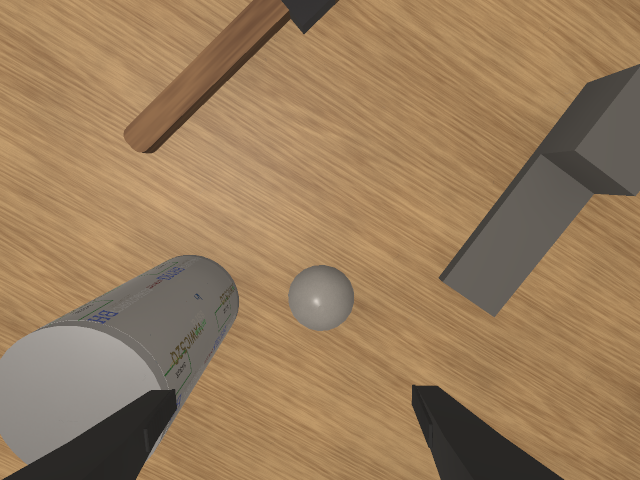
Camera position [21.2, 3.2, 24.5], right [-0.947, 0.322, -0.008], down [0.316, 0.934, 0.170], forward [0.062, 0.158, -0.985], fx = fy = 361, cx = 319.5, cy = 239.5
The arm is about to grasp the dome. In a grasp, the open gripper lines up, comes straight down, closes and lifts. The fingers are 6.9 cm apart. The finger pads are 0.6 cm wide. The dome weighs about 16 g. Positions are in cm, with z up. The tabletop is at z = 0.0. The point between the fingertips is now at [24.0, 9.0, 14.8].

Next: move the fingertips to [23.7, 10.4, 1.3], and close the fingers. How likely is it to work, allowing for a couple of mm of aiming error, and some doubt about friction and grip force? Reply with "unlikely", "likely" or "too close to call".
too close to call

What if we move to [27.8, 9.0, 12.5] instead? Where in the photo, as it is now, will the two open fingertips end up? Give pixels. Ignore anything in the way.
[105, 390] and [295, 387]

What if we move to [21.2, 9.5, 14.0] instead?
[276, 372] and [499, 368]

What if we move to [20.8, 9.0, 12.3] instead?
[286, 330] and [480, 326]

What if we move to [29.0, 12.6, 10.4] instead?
[145, 442] and [302, 440]

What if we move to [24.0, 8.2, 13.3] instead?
[185, 352] and [394, 349]

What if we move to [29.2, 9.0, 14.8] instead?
[16, 448] and [243, 444]
